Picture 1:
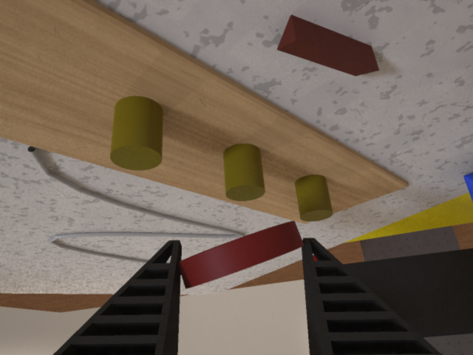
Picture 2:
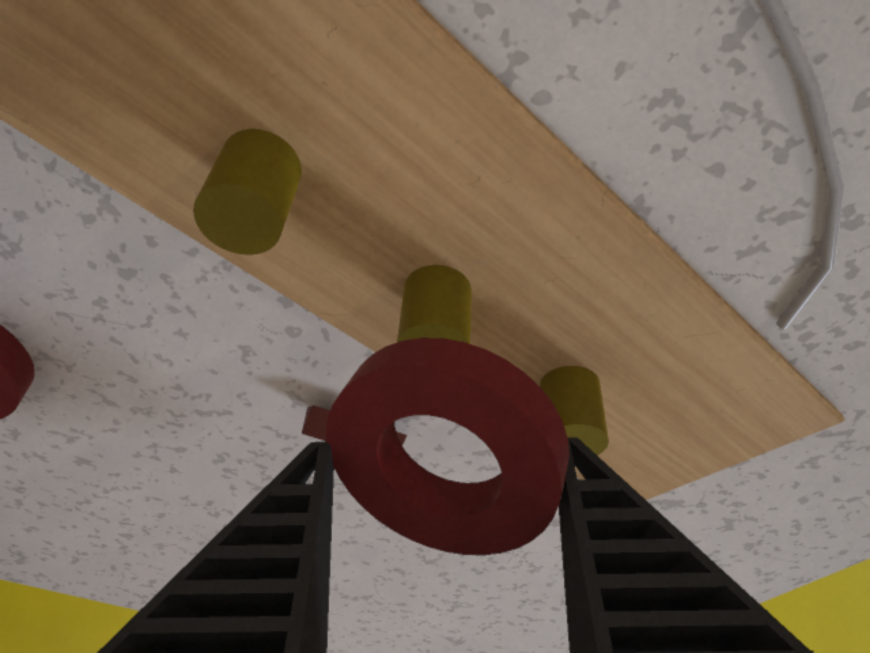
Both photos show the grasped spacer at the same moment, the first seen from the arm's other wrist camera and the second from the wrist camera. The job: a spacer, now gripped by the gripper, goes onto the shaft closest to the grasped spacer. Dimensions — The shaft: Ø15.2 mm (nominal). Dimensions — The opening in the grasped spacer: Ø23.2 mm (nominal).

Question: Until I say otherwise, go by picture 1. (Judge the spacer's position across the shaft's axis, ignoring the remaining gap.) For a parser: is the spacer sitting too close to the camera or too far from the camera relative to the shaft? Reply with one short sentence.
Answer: It is too close to the camera.
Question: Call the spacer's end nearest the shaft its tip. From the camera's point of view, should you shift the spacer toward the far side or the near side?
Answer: The far side
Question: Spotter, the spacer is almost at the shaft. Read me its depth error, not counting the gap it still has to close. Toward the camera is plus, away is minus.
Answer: +2 mm
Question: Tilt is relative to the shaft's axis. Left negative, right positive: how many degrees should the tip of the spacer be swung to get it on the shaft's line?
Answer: 14.9°
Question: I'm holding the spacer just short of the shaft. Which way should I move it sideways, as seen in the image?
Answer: Right.
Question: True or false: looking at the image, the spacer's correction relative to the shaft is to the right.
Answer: True
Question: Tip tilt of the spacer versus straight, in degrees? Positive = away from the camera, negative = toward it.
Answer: -14.2°
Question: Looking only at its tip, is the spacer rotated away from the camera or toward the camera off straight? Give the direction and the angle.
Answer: Toward the camera, 14.2°
